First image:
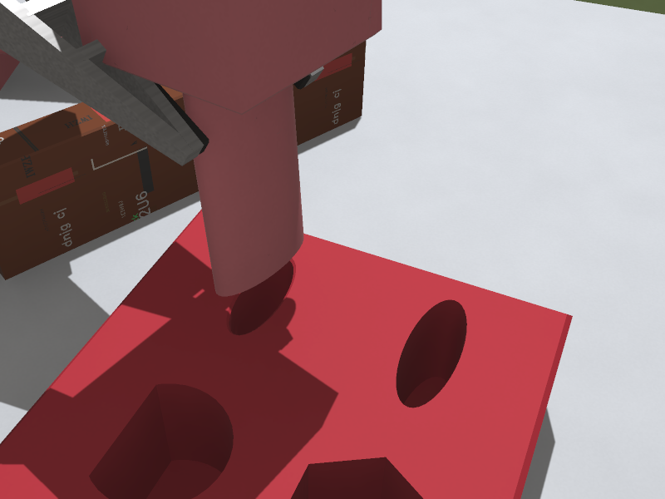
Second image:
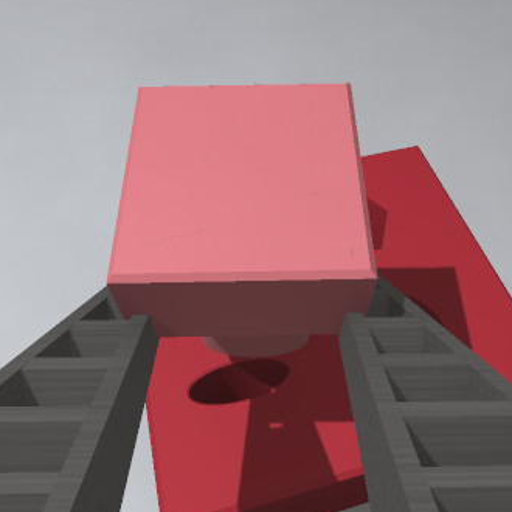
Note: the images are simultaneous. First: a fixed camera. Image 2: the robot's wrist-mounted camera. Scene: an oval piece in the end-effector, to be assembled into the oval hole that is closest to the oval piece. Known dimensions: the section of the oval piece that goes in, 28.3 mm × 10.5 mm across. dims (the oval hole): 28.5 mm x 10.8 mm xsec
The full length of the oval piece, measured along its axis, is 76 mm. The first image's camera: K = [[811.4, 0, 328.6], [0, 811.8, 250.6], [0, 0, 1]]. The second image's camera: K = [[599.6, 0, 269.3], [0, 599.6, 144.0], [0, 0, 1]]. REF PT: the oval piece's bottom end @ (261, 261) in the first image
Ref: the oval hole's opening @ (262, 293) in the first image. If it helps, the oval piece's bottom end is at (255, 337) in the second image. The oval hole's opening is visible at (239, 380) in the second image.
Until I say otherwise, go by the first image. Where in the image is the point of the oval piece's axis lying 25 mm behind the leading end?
(250, 169)

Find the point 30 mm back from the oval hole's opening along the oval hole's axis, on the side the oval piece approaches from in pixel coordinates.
(257, 200)

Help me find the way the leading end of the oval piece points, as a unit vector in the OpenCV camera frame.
[0.04, 0.78, 0.62]

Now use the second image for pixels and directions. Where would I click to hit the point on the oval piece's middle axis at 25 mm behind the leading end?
(252, 297)

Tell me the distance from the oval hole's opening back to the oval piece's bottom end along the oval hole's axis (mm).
17 mm

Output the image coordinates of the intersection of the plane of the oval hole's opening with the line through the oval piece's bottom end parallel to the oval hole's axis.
(255, 364)

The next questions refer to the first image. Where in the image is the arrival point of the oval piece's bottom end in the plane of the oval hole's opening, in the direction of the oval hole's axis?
(263, 311)

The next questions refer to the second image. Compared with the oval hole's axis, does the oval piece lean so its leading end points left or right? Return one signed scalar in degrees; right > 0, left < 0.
2

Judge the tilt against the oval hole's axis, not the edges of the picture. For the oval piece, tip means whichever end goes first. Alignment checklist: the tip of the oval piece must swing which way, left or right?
left

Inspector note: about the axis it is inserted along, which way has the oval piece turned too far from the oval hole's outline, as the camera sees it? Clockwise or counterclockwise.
clockwise

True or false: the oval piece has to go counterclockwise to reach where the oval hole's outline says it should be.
True.

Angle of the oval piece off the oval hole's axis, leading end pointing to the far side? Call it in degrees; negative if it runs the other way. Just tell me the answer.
6

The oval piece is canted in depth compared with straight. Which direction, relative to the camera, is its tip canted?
Away from the camera

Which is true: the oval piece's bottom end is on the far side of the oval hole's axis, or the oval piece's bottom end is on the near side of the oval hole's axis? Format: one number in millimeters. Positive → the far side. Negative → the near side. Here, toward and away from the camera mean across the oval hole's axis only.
4

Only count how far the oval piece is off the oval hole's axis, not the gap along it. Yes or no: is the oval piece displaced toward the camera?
No

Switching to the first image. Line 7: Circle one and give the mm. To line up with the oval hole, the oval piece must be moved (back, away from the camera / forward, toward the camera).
Back, away from the camera, 6 mm

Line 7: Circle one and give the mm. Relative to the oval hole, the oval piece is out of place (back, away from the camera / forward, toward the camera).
Forward, toward the camera, 6 mm
